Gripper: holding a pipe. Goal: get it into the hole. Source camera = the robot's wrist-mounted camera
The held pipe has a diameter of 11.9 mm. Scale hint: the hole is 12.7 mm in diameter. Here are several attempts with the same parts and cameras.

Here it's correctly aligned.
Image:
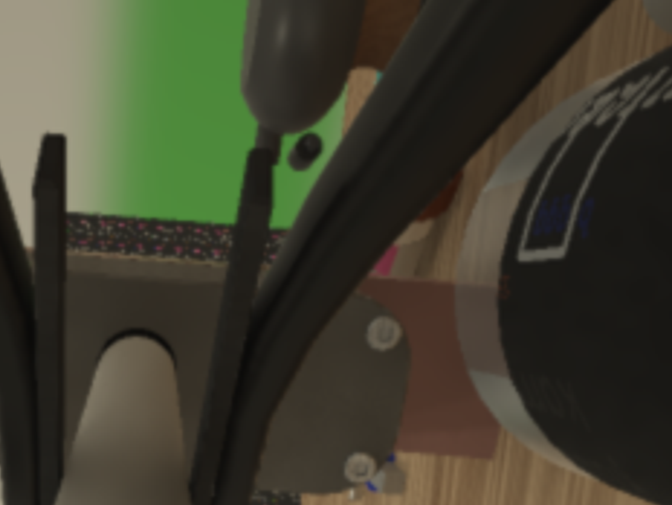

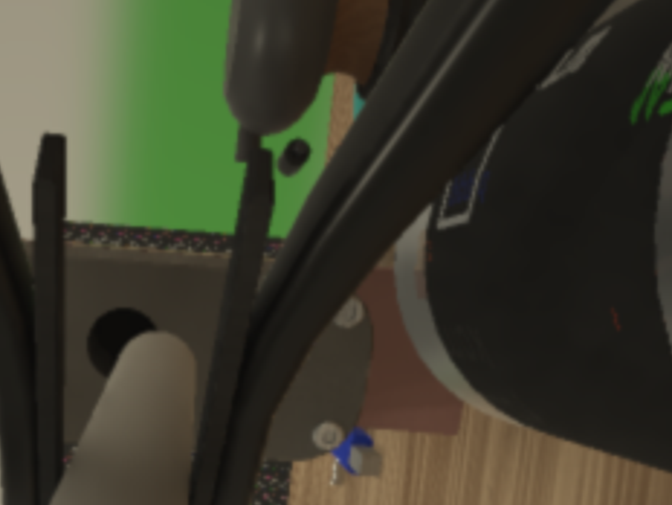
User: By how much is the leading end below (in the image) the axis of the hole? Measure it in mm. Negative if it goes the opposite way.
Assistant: 0.7
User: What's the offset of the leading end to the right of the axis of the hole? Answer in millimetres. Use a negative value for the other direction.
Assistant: 5.6
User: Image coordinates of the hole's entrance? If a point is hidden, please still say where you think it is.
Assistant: (123, 345)
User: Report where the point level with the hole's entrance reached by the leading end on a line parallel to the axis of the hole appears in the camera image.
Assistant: (155, 349)
